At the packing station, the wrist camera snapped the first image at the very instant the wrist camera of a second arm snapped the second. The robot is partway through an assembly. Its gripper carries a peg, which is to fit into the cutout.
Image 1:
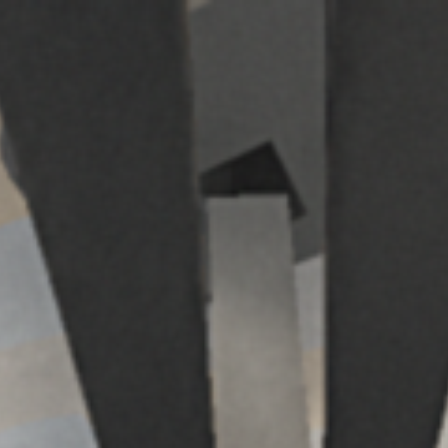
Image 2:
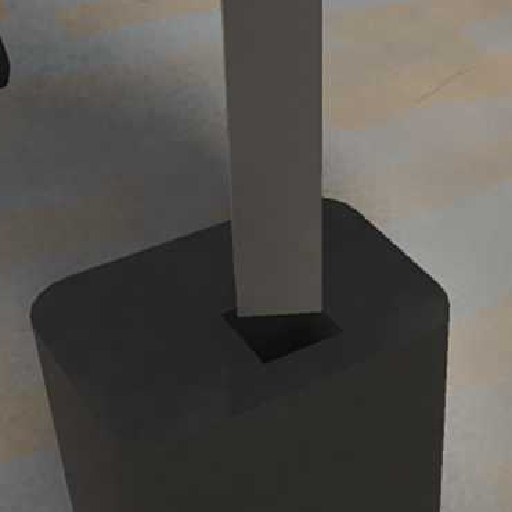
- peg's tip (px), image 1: (248, 233)
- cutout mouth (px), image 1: (250, 196)
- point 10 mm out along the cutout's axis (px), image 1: (252, 254)
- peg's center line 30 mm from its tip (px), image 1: (261, 422)
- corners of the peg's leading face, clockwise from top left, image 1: (207, 198), (286, 194), (287, 266), (212, 270)
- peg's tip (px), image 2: (276, 289)
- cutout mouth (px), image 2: (281, 322)
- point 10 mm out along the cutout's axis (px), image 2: (277, 245)
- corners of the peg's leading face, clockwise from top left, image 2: (233, 267), (313, 263), (321, 311), (237, 316)
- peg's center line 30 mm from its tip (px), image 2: (270, 11)
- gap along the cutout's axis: 5 mm
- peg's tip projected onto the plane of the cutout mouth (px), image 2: (279, 328)
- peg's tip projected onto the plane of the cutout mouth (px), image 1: (248, 203)
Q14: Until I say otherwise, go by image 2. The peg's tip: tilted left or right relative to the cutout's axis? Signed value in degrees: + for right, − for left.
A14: -2
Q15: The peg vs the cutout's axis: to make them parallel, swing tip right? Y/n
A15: yes
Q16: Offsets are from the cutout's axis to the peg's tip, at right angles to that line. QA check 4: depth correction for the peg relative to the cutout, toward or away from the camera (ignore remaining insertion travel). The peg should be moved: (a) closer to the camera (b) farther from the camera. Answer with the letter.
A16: b
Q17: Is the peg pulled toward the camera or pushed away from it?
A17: pulled
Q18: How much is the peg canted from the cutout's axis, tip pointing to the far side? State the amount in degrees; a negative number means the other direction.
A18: -1
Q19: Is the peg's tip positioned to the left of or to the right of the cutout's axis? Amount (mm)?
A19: 0 mm
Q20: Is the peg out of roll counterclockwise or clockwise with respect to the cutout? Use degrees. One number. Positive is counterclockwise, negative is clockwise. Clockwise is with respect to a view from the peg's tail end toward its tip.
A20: -25
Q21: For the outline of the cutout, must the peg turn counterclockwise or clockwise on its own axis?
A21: counterclockwise
